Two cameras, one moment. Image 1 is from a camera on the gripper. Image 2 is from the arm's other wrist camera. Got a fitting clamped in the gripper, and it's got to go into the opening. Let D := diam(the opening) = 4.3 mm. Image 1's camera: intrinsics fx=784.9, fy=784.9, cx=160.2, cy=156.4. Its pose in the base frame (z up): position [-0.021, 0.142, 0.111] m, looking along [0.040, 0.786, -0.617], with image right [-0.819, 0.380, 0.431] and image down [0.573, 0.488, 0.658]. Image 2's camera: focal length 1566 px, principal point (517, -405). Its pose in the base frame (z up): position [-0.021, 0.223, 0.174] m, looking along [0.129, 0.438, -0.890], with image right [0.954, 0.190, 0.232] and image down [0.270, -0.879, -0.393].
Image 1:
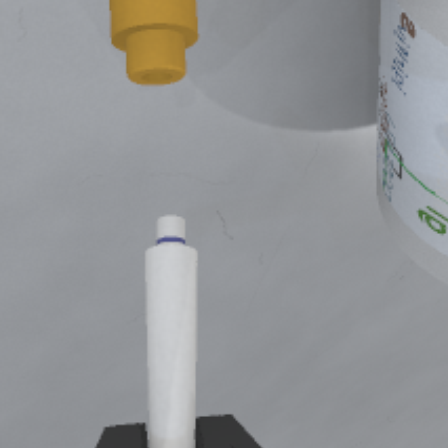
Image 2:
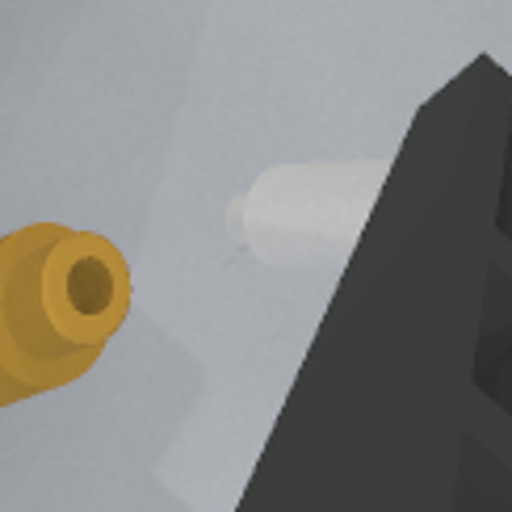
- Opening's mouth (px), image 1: (156, 77)
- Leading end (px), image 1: (170, 220)
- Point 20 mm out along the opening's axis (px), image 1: (164, 219)
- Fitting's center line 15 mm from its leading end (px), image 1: (171, 332)
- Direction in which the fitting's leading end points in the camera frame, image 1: [0.00, -0.91, 0.42]
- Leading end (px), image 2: (246, 219)
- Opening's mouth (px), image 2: (90, 286)
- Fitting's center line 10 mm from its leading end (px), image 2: (333, 213)
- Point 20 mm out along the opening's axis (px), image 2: (256, 218)
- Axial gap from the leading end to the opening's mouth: 20 mm
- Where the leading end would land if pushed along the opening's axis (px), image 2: (77, 288)
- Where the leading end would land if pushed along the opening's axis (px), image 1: (163, 75)
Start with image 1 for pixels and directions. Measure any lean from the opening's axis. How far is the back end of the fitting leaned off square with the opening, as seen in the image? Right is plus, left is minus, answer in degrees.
-3°
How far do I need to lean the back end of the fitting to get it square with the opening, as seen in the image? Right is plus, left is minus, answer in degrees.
3°
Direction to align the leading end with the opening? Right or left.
Left
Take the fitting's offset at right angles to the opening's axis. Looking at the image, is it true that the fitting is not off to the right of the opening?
No
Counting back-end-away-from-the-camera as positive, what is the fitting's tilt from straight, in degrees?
-13 degrees
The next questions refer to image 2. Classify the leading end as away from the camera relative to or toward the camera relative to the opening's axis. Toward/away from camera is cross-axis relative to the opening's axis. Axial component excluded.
Toward
